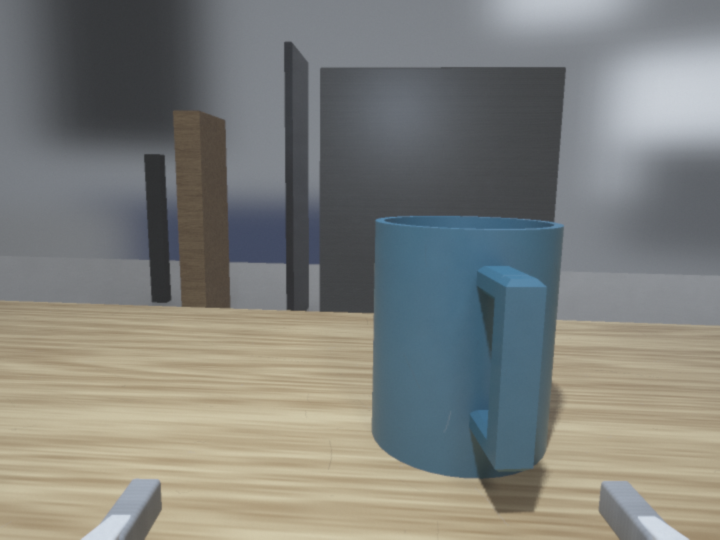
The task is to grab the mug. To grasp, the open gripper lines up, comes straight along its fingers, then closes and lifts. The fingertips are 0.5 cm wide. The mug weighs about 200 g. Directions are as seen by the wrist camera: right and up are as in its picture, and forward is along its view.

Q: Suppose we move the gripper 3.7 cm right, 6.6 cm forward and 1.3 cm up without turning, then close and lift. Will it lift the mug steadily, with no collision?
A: Yes.

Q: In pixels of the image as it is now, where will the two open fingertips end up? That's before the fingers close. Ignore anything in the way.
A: (345, 373) and (619, 375)

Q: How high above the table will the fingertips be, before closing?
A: 4.1 cm
